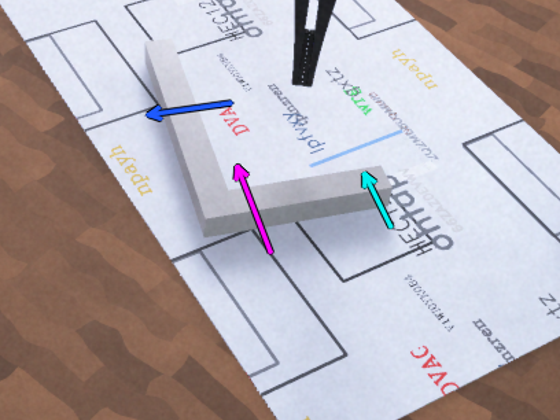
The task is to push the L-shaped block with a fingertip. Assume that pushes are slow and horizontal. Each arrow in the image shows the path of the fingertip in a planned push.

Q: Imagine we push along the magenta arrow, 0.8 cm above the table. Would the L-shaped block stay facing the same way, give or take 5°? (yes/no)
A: yes
